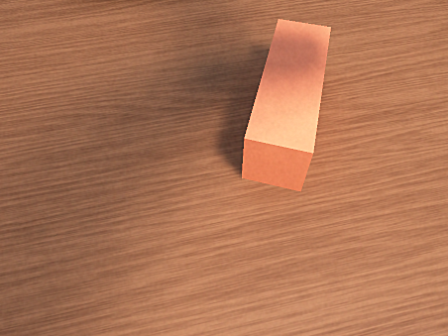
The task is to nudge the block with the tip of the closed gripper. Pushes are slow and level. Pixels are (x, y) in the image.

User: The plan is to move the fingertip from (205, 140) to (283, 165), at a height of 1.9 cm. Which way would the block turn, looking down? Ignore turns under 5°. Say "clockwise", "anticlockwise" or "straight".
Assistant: anticlockwise
